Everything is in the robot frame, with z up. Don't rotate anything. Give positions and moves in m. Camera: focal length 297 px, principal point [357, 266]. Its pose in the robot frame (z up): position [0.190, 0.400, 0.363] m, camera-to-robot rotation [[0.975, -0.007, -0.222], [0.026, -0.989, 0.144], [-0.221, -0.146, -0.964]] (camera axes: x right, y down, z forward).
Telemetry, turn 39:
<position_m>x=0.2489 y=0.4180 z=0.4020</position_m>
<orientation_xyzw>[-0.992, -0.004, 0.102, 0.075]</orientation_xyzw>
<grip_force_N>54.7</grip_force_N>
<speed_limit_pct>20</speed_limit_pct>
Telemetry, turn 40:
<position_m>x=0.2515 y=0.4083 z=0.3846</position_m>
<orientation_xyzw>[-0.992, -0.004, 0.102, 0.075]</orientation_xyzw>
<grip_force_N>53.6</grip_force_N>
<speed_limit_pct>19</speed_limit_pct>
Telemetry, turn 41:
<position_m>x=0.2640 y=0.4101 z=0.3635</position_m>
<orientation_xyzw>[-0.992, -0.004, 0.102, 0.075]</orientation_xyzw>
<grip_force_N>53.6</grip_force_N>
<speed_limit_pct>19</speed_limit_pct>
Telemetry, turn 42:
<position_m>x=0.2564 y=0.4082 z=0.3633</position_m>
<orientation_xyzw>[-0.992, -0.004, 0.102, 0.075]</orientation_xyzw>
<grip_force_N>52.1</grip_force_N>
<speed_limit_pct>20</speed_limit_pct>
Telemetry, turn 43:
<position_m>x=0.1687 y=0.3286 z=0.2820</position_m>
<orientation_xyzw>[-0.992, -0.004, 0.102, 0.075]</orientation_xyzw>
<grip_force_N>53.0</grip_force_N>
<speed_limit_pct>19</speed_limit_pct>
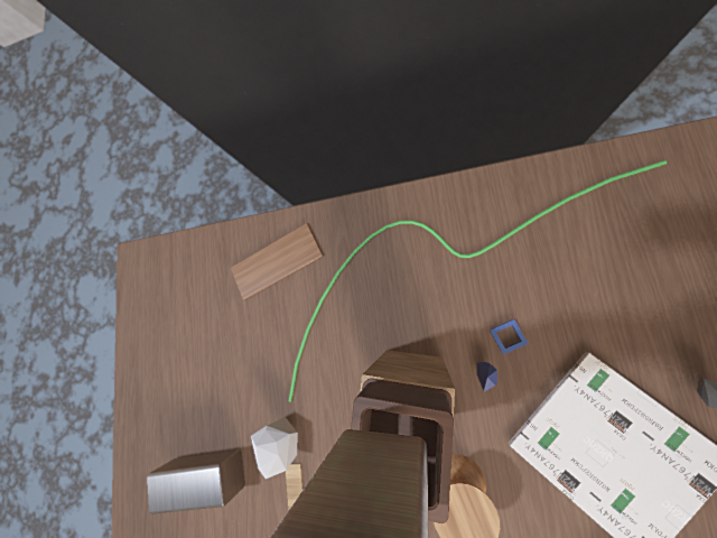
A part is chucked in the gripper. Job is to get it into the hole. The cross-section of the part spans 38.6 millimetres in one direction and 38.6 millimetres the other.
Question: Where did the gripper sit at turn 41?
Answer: x=0.2640 y=0.4101 z=0.3635
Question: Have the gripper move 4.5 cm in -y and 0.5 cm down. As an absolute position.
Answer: x=0.1687 y=0.2836 z=0.2770
